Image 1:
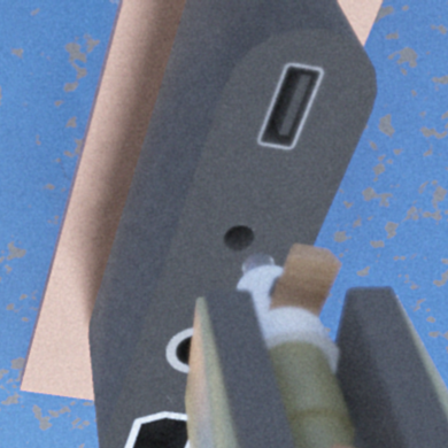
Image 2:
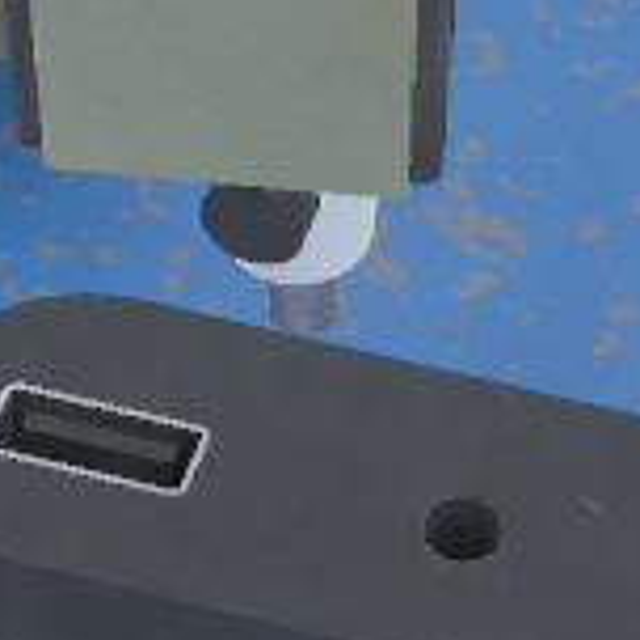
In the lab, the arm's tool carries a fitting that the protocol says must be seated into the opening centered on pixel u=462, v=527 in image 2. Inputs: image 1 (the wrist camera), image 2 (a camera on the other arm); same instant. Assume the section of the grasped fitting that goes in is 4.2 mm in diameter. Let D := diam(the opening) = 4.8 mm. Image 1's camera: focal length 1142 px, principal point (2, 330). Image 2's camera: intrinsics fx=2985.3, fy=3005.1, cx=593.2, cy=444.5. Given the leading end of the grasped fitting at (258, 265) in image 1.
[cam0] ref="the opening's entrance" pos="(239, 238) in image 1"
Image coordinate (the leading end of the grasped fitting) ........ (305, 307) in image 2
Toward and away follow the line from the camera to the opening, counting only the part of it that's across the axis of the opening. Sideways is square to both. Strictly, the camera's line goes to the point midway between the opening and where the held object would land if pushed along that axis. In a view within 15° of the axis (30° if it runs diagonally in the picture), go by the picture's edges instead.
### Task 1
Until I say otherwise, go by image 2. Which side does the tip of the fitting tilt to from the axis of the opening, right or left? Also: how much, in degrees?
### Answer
2° right

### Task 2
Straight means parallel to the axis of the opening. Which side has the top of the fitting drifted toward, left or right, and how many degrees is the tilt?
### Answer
Left, 2°

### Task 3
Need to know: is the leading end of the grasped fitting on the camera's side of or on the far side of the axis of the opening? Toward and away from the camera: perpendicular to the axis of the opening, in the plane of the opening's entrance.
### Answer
camera's side

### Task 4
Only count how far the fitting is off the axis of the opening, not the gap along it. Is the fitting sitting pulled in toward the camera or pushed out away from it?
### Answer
Pulled in toward the camera, 0.8 mm.
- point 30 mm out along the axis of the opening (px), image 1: (275, 365)
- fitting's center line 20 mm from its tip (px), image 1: (286, 356)
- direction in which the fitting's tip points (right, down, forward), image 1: [0.01, -0.60, 0.80]
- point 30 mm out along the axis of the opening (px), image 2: (479, 156)
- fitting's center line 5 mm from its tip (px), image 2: (300, 242)
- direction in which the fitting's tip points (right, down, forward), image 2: [-0.02, 0.65, 0.76]
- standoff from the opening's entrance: 19.4 mm
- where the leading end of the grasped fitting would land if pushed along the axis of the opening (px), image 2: (308, 536)
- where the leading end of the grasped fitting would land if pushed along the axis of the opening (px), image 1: (235, 189)
